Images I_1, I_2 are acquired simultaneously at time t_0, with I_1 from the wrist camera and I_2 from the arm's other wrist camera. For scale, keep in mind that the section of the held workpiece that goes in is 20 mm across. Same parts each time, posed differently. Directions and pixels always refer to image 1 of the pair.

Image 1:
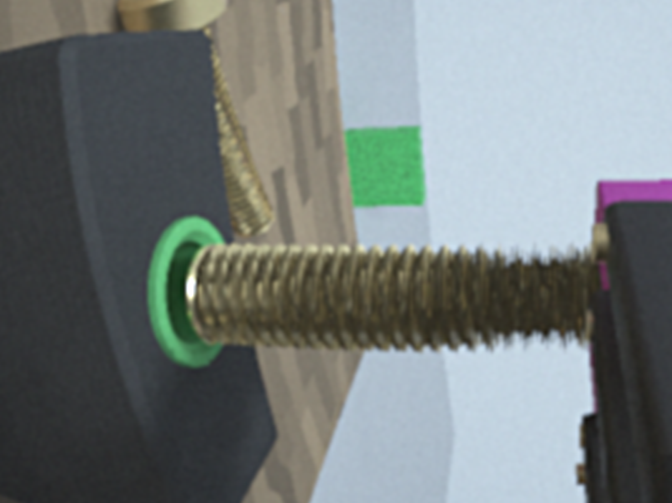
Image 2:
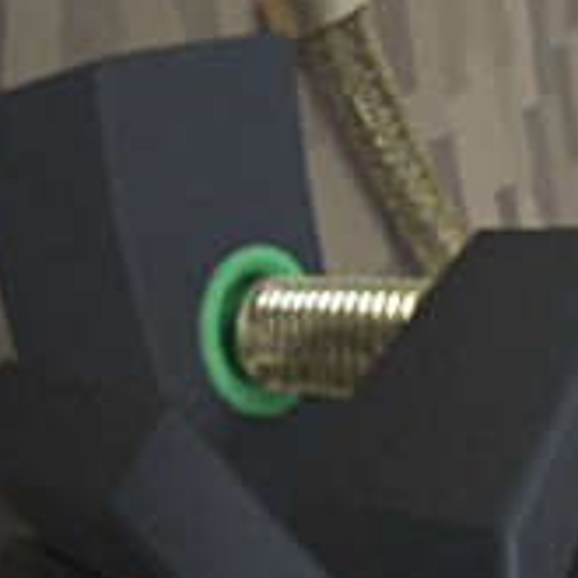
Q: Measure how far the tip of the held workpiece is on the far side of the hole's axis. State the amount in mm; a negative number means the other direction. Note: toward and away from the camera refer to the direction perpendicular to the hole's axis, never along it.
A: 0
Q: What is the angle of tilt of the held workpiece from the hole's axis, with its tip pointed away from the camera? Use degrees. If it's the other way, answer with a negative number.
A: 0
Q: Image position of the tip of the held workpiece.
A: (209, 293)

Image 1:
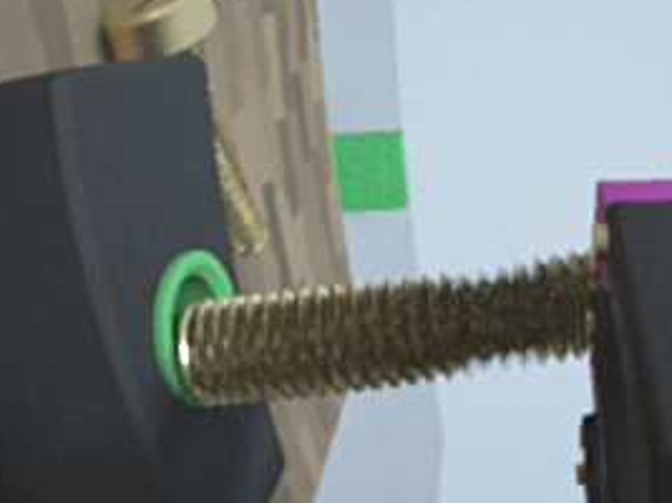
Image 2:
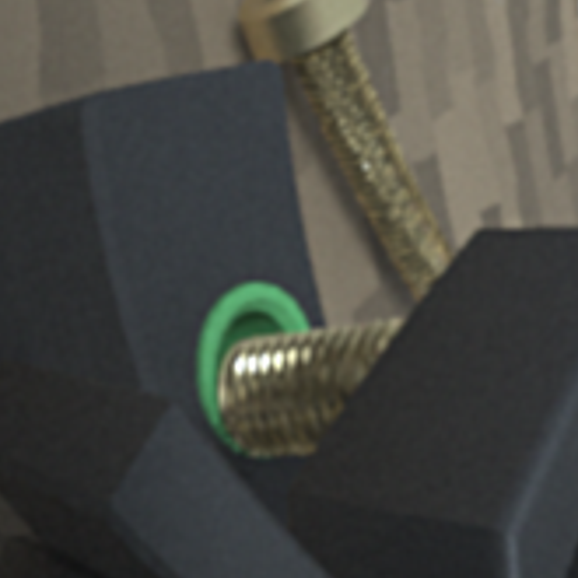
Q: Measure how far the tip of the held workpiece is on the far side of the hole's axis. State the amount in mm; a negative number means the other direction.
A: -4
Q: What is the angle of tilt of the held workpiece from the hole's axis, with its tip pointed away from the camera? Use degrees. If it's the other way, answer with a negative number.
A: -2
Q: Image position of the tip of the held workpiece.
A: (202, 353)

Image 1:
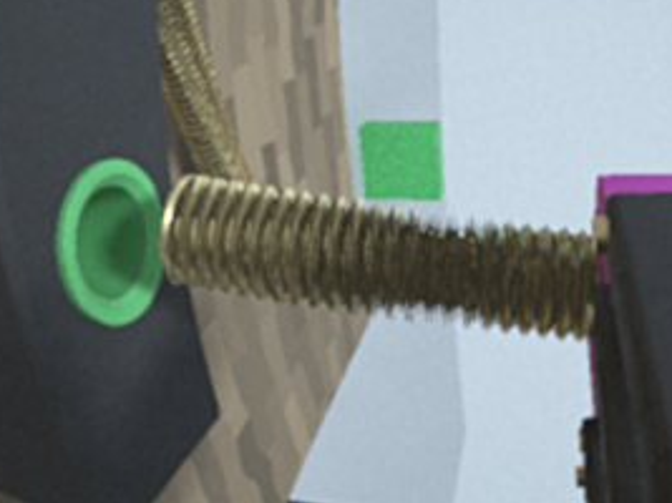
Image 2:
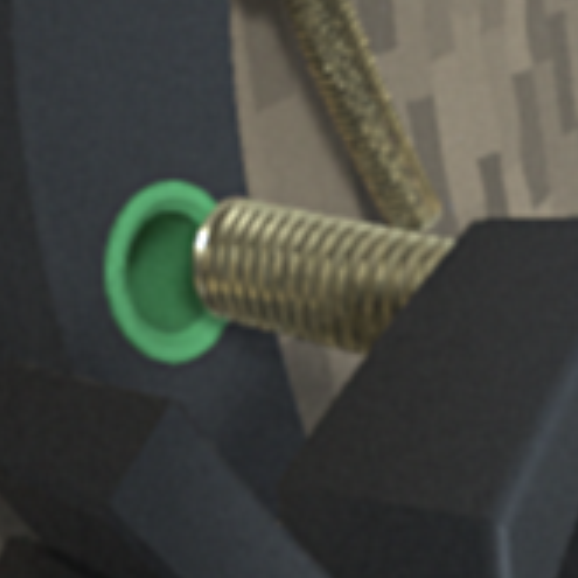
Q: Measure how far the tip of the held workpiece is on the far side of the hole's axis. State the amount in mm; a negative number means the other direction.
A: 4
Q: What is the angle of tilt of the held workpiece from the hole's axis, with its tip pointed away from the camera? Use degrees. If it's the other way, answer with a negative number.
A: -11
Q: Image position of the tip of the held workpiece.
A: (182, 227)
